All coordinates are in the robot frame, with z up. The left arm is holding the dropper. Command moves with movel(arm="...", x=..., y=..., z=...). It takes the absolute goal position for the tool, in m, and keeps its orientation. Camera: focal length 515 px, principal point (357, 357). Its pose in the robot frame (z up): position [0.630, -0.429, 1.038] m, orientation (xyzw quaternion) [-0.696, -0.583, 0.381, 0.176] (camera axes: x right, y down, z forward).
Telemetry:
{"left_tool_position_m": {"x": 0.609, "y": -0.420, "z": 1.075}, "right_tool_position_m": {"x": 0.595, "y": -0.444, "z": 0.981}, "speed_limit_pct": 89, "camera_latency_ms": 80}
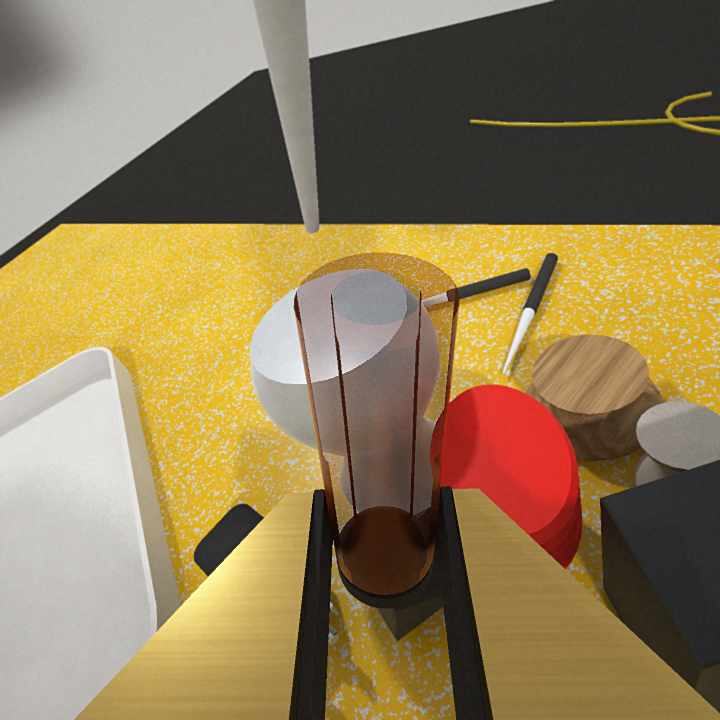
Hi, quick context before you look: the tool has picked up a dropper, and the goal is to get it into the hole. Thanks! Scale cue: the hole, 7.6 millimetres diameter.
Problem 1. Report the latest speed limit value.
89%

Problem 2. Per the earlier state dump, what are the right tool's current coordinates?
{"x": 0.595, "y": -0.444, "z": 0.981}

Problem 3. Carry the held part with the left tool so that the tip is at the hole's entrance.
movel(arm="left", x=0.611, y=-0.417, z=1.068)
